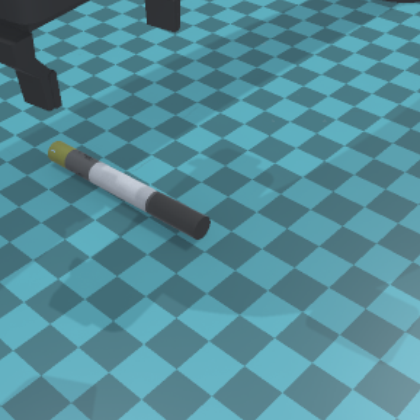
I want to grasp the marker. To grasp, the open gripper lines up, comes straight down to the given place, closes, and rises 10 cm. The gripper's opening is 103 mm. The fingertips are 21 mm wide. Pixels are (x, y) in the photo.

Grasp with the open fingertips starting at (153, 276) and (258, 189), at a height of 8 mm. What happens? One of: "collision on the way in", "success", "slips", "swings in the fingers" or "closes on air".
success
